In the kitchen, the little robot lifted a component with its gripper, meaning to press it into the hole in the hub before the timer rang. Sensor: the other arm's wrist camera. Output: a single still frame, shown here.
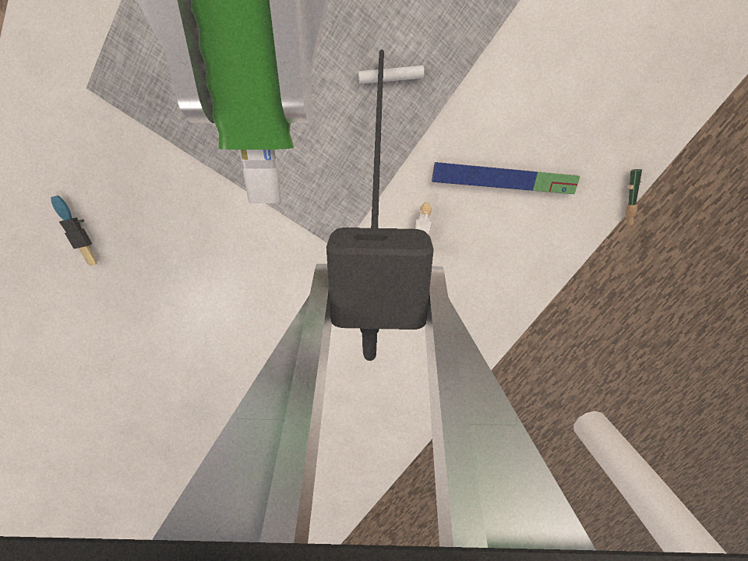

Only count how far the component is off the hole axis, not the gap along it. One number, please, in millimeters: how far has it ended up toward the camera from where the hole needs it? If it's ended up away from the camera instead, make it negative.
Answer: -7.5 mm

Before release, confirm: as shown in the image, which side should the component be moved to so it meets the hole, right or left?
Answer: Right

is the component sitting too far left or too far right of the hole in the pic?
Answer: too far left

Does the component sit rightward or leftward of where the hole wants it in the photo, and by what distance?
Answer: Leftward, 23.7 mm

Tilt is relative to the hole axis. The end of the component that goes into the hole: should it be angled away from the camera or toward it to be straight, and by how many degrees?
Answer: Away from the camera, 3°

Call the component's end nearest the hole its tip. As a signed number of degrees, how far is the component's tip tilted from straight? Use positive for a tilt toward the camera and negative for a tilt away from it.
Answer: +3°

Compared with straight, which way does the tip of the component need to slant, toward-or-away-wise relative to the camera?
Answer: Away from the camera
